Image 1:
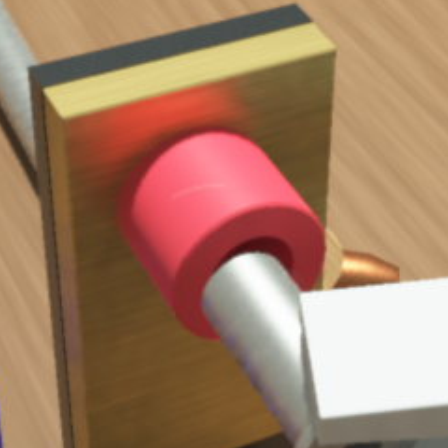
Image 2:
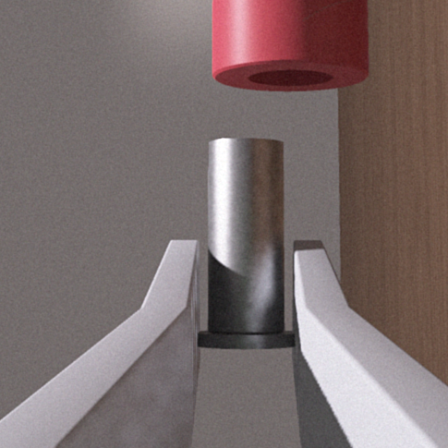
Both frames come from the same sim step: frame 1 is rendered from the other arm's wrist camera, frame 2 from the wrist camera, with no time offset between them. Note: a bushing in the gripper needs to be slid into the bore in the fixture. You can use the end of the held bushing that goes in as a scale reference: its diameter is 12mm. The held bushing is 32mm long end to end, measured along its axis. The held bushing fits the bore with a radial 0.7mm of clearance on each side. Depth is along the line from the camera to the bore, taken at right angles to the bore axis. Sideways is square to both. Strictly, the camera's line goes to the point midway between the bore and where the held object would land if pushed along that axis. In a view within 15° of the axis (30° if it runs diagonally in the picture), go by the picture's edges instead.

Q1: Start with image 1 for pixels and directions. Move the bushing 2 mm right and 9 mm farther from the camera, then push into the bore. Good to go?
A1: Yes. It's already straight, so go ahead.
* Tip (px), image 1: (242,290)
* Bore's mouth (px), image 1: (251,274)
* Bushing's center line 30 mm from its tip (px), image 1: (353,443)
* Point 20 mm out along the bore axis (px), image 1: (318,365)
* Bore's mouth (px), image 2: (290,78)
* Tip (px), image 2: (246,143)
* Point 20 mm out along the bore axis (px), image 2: (291,207)
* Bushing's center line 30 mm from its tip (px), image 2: (246,334)
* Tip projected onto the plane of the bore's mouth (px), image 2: (246,85)
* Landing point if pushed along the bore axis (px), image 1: (213,248)
